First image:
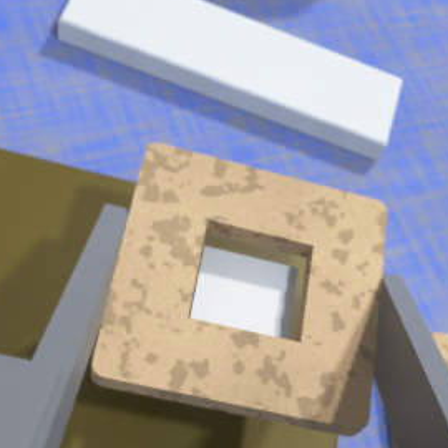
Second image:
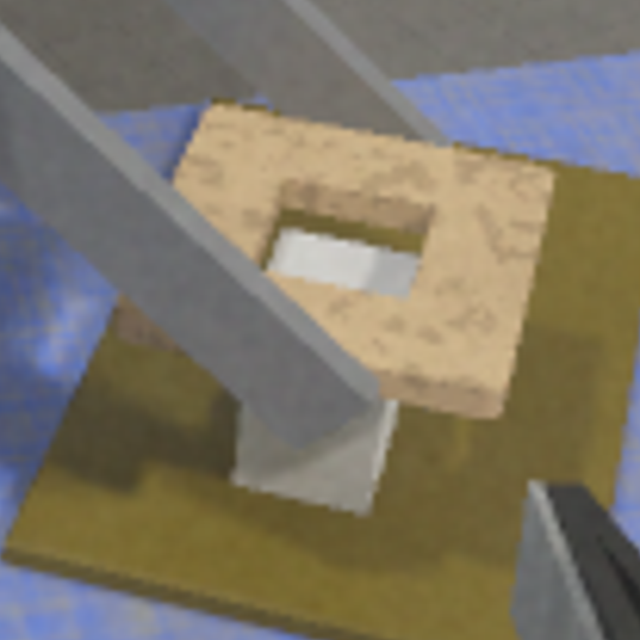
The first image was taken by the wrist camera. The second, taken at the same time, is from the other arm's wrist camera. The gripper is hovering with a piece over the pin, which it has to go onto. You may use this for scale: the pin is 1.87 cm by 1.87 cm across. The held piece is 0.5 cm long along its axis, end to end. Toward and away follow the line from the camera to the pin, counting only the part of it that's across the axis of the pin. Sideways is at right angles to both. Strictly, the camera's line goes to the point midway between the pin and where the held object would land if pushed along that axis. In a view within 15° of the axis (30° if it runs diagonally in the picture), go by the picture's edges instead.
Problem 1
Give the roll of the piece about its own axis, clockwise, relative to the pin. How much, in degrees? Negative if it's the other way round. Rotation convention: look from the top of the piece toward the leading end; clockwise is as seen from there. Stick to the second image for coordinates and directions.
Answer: 0
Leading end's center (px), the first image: (248, 291)
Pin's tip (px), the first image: (244, 299)
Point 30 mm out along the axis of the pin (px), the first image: (282, 216)
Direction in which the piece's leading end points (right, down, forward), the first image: [-0.26, 0.40, 0.88]
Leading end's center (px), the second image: (340, 265)
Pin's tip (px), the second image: (337, 283)
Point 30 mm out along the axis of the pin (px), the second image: (362, 94)
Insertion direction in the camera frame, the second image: [-0.02, 0.78, 0.62]
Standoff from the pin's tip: 3.1 mm
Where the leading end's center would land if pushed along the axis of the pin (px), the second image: (338, 283)
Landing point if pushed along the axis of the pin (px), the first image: (244, 298)
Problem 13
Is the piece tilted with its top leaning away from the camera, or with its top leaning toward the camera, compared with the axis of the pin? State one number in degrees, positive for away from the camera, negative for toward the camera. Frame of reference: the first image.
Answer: 0
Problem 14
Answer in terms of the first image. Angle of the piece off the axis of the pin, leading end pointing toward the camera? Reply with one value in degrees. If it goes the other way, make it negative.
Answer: 0
